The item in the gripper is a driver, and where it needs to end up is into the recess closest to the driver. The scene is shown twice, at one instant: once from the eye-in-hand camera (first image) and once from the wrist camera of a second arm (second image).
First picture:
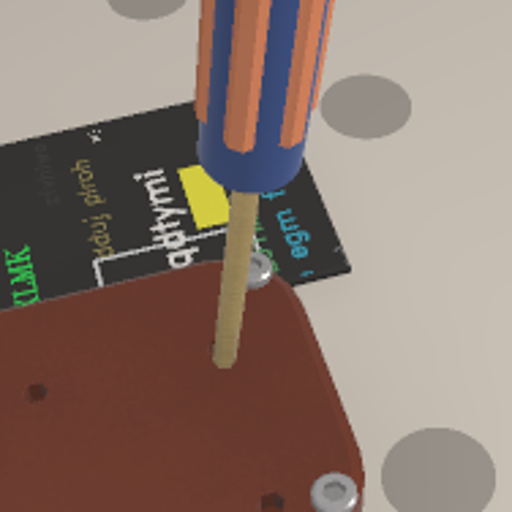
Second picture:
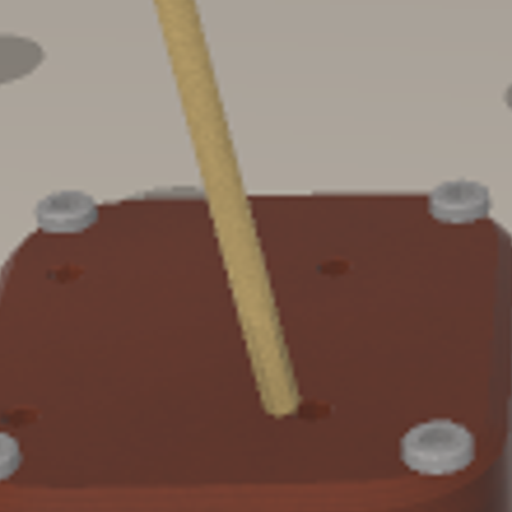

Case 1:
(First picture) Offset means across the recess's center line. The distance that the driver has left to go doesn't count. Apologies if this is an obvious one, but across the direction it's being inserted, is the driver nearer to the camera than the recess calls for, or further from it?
nearer

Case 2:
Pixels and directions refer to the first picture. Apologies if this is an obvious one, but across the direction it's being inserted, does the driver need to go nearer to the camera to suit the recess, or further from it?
further

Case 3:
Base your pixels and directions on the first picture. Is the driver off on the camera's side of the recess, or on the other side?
the camera's side

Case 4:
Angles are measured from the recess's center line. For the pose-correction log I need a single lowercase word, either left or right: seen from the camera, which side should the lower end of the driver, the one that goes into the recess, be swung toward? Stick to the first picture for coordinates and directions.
right

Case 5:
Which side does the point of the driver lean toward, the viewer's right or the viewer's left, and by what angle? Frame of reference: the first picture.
The viewer's left, 6.3°

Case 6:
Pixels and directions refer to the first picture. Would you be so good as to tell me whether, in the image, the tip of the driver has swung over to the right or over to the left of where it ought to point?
It has swung 6.3° over to the left.

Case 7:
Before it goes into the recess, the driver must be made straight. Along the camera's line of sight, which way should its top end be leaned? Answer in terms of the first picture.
Away from the camera
